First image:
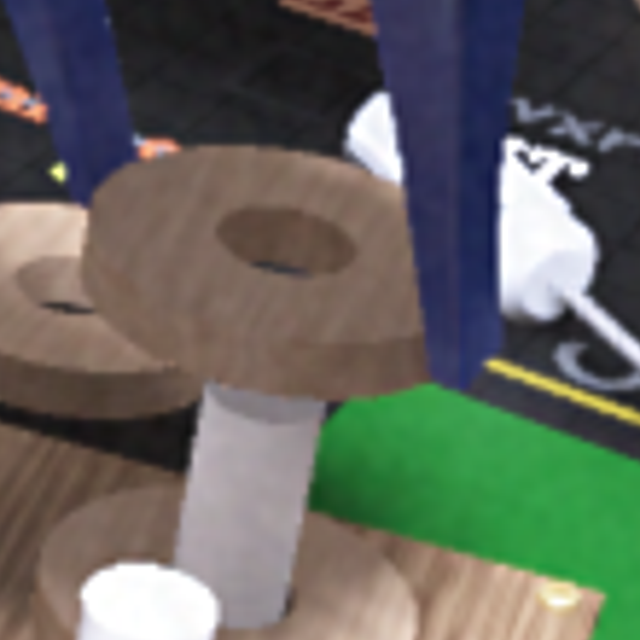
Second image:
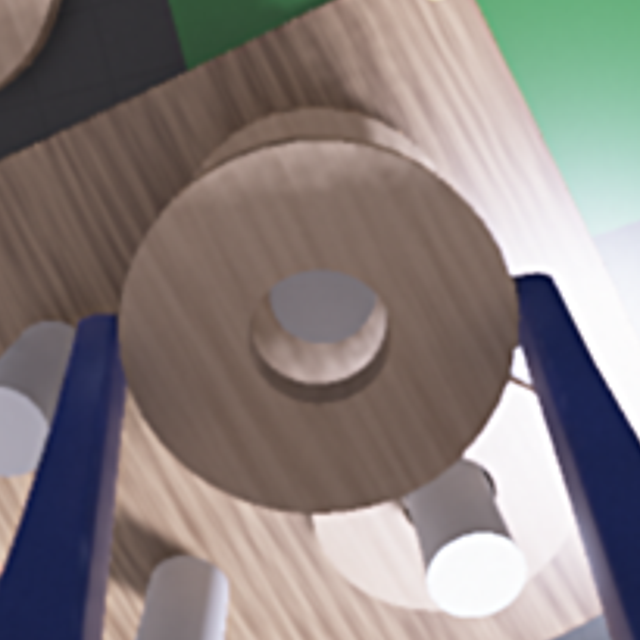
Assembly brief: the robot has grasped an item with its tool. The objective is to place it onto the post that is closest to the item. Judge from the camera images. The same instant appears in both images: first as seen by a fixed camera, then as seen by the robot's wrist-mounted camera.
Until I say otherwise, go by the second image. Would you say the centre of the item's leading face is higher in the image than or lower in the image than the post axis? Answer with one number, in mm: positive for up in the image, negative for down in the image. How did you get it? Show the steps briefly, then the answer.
Leading end at (318, 320), post at (323, 294)
Gap along the axis ≈ 13.6 mm
Pushed straight on, it lands at (315, 295)
Its miss has a component of 1.2 px down in the image
Scale that way ≈ 6.56 px/mm
Offset = 1.2 / 6.56 = 0.2 mm
Final answer: -0.2
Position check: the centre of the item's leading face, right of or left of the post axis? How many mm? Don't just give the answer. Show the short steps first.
Leading end at (318, 320), post at (323, 294)
Gap along the axis ≈ 13.6 mm
Pushed straight on, it lands at (315, 295)
Its miss has a component of 7.7 px left
Scale that way ≈ 6.94 px/mm
Offset = 7.7 / 6.94 = 1.1 mm
Final answer: left, 1.1 mm
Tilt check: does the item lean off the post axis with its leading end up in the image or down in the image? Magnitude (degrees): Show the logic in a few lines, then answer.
Leading end at (318, 320)
10 mm back along its center line: (320, 342)
If it were straight, that would be at (320, 342)
The difference has a component of 0.0 px down in the image
At about 7.6 px/mm, that's 0.0 / 7.6 = 0.0 mm
Its back end leans asin(0.0 / 10) = 0° that way
Final answer: 0 deg
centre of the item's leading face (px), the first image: (275, 297)
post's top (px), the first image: (265, 392)
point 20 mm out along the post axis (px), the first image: (291, 256)
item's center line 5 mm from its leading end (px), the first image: (282, 262)
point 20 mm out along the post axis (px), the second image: (328, 332)
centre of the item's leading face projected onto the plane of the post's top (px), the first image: (258, 388)
